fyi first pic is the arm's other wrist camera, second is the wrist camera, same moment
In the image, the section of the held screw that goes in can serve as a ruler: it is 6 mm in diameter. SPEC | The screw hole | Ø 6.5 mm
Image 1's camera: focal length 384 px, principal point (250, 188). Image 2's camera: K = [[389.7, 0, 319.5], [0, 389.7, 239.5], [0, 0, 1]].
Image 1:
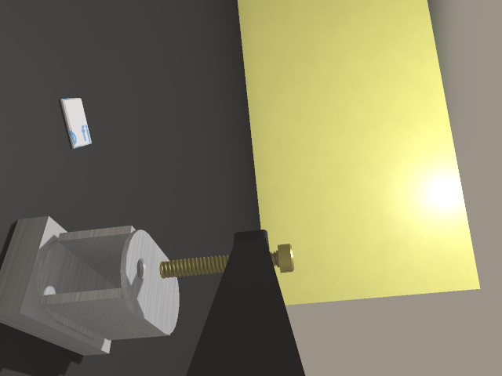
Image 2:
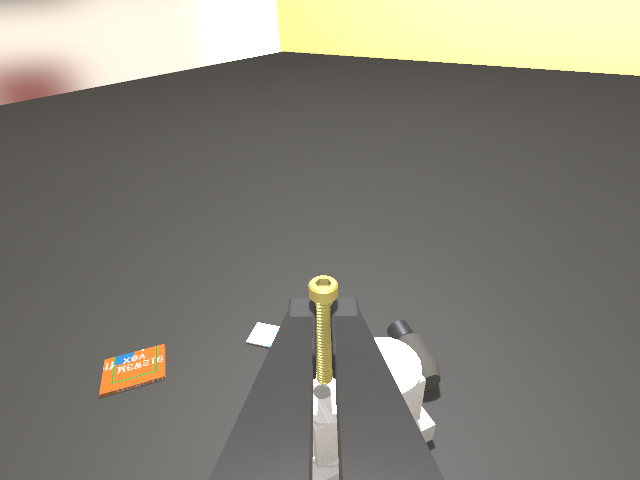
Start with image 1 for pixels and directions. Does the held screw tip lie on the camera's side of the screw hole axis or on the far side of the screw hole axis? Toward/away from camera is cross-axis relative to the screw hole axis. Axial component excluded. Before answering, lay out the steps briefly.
Image 1: tip at (162, 269), screw hole at (141, 269)
Image 2: tip at (324, 378), screw hole at (322, 390)
Let g be the gap along the axis, d the offset away from image 1's camera, and s the offset downward in image 1
s ≈ 0.9 mm
In image 1 it looks 6.7 mm out along the axis: 0.92 g + 0.38 d = 6.7
In image 2 it looks 1.2 mm across the axis (right is positive): 0.7 d + 0.72 s = 1.2
Solving: g = 7.0 mm, d = 0.8 mm
Answer: far side
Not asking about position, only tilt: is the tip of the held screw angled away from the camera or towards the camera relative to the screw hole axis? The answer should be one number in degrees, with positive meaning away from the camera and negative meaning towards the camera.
-2
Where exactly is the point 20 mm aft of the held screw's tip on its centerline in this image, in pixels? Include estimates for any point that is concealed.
(220, 264)
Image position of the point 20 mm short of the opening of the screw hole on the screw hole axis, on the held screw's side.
(198, 263)
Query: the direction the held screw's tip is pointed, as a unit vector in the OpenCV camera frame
[-0.99, 0.11, 0.06]
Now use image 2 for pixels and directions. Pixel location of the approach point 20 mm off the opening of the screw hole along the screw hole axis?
(319, 354)
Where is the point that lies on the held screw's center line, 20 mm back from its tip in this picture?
(324, 339)
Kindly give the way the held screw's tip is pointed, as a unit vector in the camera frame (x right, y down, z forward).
[0.02, 0.86, 0.52]
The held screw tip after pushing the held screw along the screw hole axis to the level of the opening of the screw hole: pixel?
(325, 390)
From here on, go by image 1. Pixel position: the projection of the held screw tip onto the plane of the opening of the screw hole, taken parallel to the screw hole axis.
(142, 271)
